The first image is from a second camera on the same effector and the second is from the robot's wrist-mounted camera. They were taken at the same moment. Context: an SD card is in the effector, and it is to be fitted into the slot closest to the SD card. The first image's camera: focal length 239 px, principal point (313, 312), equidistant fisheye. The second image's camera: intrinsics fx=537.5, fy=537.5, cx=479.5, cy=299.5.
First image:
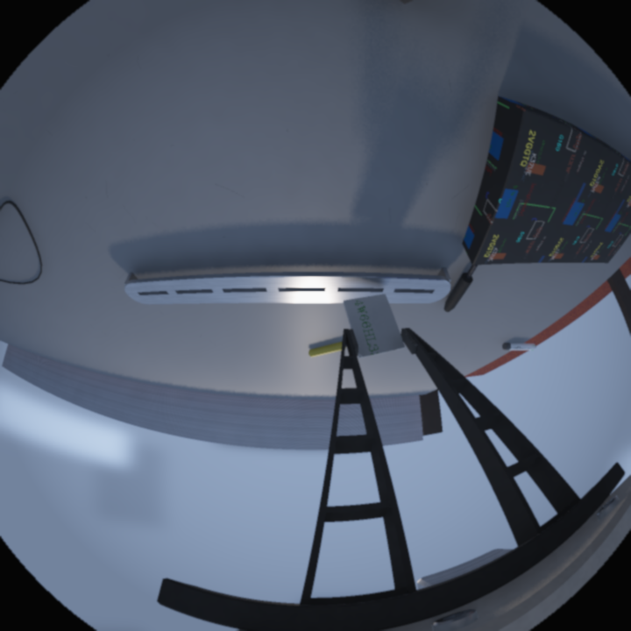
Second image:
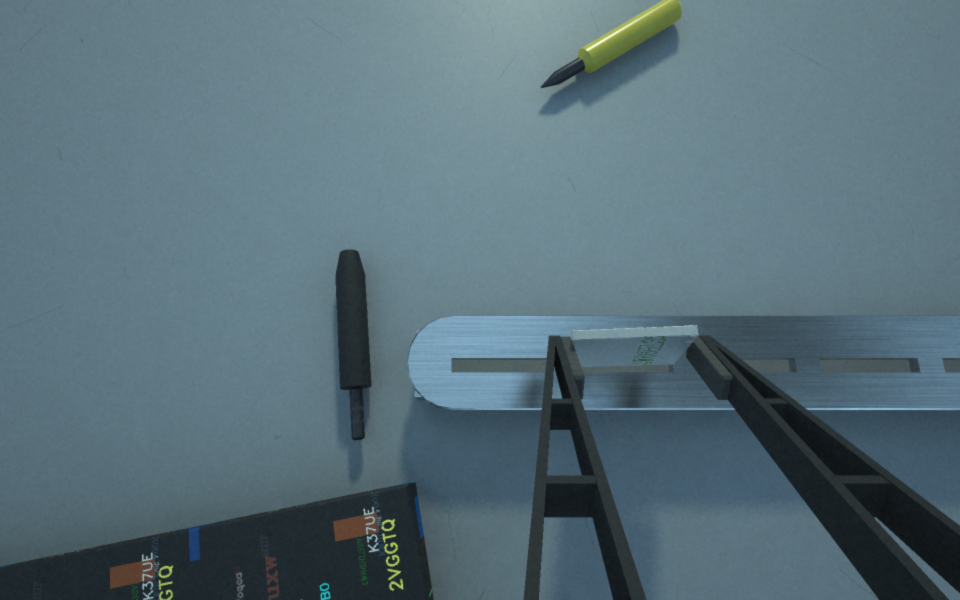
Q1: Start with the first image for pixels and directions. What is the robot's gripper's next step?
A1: Swing the SD card's rear end 10° left and 3° towards the camera, pivoting on its leading end. Move the SD card 1.4 mm left. Then slide it straight in.

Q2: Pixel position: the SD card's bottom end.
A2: (364, 297)

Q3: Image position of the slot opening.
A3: (360, 289)

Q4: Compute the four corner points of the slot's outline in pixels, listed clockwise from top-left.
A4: (337, 287), (384, 288), (382, 292), (337, 291)

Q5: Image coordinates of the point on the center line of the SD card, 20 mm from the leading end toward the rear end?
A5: (375, 331)

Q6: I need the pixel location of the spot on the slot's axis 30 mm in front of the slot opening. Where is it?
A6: (366, 340)

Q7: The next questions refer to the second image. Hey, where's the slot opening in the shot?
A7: (623, 365)

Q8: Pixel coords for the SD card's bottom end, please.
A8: (623, 361)

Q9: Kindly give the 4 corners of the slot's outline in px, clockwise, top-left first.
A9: (574, 357), (672, 357), (673, 372), (574, 372)

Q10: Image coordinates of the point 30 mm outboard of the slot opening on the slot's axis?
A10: (660, 341)

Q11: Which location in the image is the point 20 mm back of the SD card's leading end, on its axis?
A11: (629, 345)

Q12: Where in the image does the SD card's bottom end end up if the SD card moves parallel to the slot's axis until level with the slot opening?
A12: (618, 365)

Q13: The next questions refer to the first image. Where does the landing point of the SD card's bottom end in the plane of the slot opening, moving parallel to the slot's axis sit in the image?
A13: (363, 290)
